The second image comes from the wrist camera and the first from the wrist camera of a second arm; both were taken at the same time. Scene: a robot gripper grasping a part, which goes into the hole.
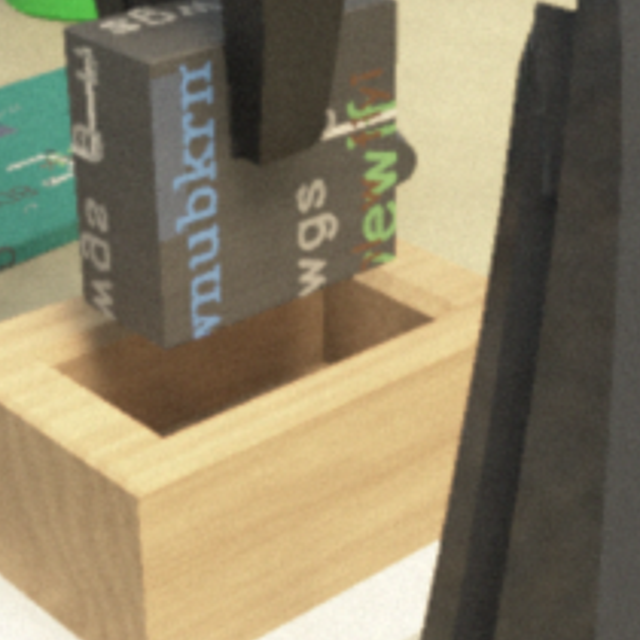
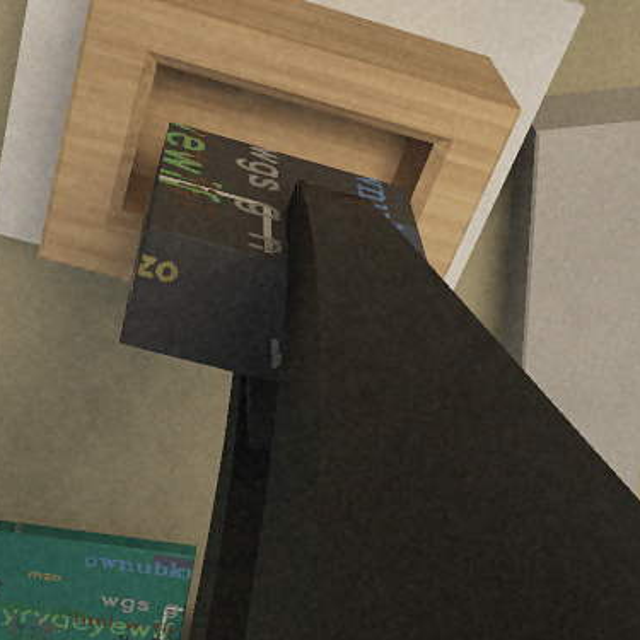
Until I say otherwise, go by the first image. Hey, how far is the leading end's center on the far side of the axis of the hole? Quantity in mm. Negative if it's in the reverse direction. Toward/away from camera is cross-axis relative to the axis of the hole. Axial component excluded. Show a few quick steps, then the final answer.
The first image: leading end at (244, 282), hole at (252, 329)
The second image: leading end at (272, 205), hole at (274, 182)
Let g be the gap along the axis, d the offset away from the first image's camera, and s the offset to the right in the first image
s ≈ -0.7 mm
In the first image it looks 5.8 mm out along the axis: 0.89 g + 0.46 d = 5.8
In the second image it looks -0.4 mm across the axis (right is positive): -0.84 d - 0.55 s = -0.4
Solving: g = 6.0 mm, d = 0.9 mm
Answer: 0.9
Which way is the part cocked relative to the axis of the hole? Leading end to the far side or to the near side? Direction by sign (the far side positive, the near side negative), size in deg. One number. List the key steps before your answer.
If it were straight, the part would be seen about 64° from end-on
It's seen about 64° from end-on
Its back end leans 64 - 64 = 0°
Answer: 0
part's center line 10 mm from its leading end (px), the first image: (242, 207)
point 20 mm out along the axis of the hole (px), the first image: (246, 180)
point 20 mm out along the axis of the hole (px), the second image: (276, 240)
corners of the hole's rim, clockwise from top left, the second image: (156, 67), (435, 148), (378, 284), (120, 214)
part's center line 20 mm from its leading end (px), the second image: (274, 268)
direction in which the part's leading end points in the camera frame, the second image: [0.02, -0.57, 0.82]
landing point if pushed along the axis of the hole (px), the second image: (271, 189)
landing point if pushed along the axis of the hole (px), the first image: (246, 326)
